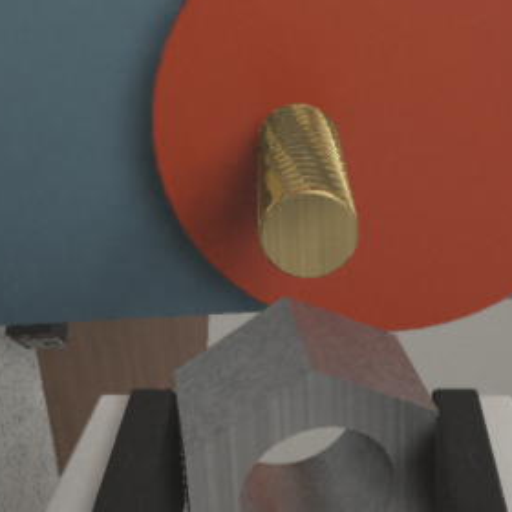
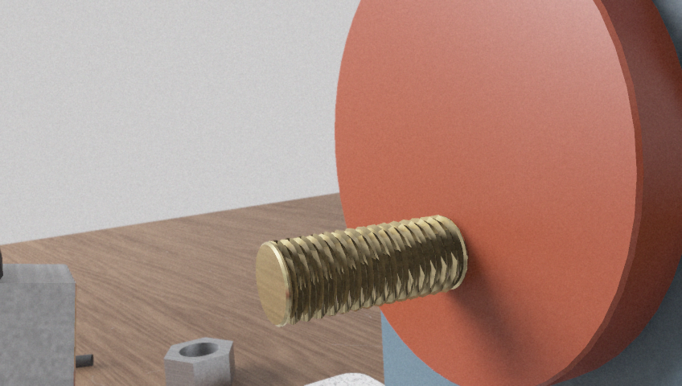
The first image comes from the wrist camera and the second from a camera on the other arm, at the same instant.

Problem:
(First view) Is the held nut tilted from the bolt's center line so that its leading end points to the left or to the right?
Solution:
Left
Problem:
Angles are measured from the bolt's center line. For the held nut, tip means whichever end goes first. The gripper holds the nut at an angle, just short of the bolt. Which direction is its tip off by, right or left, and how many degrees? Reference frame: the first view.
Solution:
Left, 10 degrees
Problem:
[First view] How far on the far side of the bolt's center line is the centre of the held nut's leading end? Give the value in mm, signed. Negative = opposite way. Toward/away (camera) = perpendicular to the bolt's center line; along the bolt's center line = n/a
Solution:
+3.0
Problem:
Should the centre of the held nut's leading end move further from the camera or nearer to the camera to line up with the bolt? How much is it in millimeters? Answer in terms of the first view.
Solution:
3.0 mm nearer
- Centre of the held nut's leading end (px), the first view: (289, 405)
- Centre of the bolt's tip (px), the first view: (309, 236)
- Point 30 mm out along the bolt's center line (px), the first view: (320, 328)
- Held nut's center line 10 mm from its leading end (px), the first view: (305, 455)
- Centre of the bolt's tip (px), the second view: (270, 284)
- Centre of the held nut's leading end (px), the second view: (65, 356)
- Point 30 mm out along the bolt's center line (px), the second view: (132, 309)
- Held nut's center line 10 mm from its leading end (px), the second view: (6, 358)
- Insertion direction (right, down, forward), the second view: [0.88, -0.11, 0.45]
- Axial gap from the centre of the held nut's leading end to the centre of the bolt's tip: 43.5 mm
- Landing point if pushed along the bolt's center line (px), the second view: (277, 312)
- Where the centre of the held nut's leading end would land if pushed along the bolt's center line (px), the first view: (280, 252)
